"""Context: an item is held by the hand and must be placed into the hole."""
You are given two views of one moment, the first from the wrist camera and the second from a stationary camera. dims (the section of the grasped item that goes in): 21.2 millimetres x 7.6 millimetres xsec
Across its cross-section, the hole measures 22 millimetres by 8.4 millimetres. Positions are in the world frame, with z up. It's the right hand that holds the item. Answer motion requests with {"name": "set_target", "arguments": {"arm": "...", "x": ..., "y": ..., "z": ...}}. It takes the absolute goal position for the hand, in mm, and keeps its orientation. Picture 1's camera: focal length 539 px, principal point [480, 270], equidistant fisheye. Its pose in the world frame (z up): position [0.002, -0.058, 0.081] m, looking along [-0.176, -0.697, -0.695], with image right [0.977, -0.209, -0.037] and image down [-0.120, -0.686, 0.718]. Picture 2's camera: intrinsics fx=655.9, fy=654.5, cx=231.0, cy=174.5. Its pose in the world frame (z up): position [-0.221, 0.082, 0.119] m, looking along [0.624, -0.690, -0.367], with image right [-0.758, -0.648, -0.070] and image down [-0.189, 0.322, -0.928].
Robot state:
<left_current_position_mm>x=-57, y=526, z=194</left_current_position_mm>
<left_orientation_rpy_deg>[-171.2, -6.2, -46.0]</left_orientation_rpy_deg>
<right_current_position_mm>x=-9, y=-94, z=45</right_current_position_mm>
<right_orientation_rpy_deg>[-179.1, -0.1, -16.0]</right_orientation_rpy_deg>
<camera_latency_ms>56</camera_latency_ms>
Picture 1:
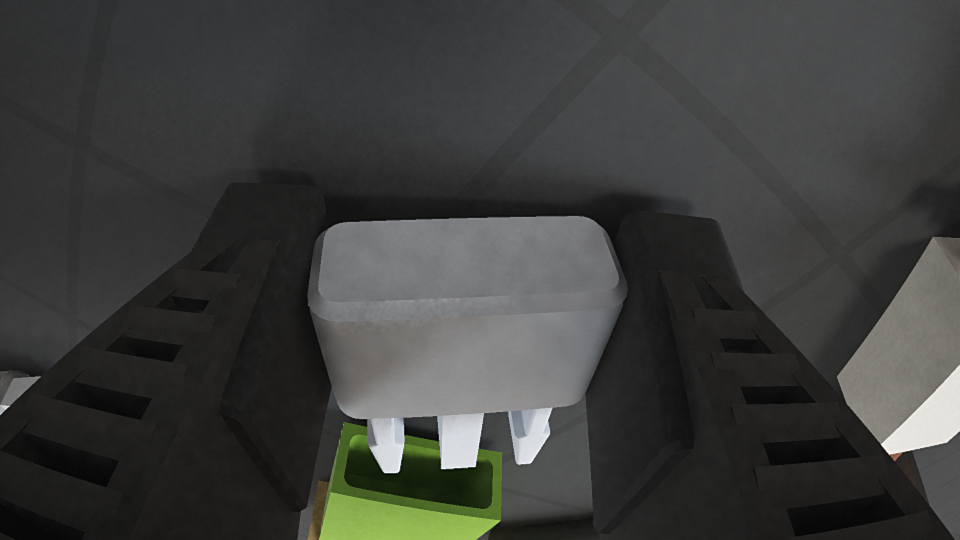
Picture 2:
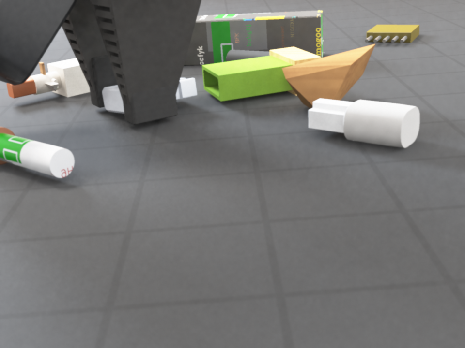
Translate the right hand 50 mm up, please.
{"name": "set_target", "arguments": {"arm": "right", "x": -9, "y": -94, "z": 95}}
